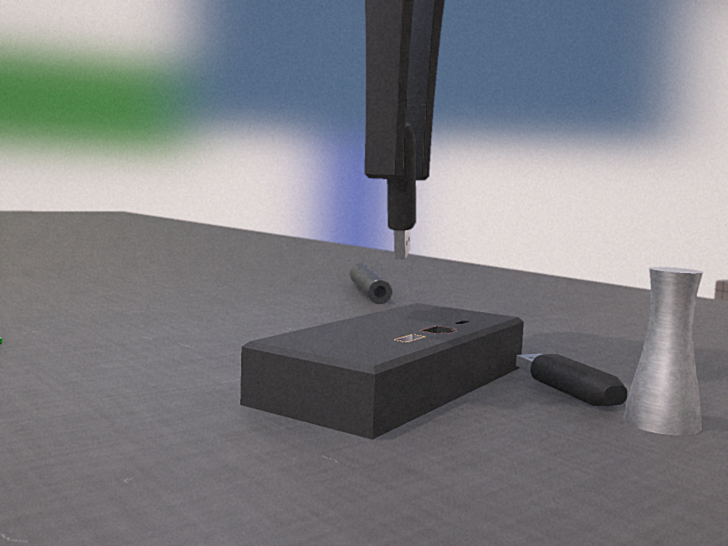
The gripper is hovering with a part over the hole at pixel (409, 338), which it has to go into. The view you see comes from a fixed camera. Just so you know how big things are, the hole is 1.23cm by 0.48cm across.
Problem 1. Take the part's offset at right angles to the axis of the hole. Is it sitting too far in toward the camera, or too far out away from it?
Too far out away from it

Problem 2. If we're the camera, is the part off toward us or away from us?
away from us

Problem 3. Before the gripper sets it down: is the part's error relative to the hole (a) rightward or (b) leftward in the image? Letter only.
b

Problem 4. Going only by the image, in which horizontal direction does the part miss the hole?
Leftward

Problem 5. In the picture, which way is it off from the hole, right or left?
left

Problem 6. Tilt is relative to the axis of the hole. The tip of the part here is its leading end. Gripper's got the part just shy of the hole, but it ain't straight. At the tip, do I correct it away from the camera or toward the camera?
Toward

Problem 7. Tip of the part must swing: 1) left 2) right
1

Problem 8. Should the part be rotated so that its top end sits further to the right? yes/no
yes

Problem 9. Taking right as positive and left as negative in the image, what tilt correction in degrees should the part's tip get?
-3°

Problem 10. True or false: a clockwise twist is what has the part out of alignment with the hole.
False

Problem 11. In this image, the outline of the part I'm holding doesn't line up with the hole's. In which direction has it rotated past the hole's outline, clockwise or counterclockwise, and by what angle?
Counterclockwise, 21°.

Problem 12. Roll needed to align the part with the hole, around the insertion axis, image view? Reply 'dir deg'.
cw 21

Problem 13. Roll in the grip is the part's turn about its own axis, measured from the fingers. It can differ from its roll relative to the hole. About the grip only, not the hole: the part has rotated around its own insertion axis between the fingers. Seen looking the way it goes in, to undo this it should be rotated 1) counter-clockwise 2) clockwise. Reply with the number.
2

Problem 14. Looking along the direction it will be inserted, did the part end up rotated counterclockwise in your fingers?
Yes
